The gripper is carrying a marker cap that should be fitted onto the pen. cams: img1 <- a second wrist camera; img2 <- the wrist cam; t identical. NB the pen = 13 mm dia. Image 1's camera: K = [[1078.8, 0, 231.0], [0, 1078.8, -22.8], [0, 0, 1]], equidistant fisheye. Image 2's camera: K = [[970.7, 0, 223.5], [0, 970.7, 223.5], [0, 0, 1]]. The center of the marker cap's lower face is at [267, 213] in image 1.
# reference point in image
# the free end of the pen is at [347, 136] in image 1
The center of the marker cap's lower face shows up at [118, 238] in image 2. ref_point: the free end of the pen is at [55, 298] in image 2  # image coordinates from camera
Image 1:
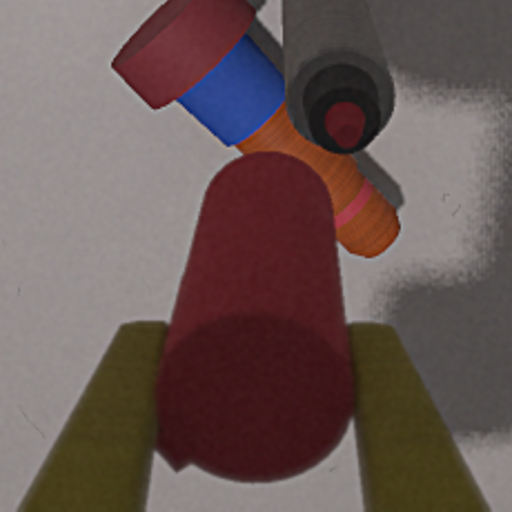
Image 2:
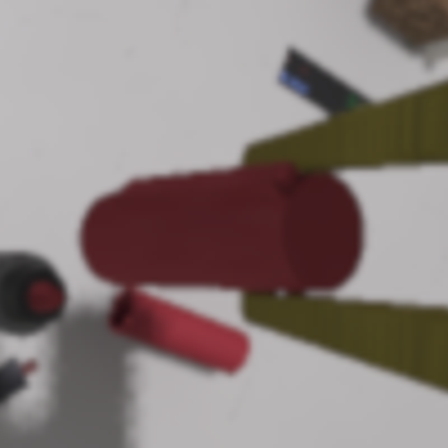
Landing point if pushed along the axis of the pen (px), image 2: [56, 238]
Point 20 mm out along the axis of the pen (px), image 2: [99, 304]
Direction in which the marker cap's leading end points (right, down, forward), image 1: [0.05, -0.11, 0.99]
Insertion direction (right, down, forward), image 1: [0.03, -0.24, 0.97]
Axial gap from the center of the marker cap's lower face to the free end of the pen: 27.2 mm
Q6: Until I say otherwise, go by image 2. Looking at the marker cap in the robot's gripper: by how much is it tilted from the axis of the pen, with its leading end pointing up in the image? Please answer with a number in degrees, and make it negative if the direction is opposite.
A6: -2
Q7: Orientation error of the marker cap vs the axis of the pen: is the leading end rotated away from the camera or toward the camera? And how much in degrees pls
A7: Toward, 7 deg
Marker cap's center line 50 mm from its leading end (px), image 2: [319, 232]
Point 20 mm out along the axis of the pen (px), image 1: [357, 190]
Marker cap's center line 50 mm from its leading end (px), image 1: [254, 395]
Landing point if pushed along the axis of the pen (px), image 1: [267, 135]
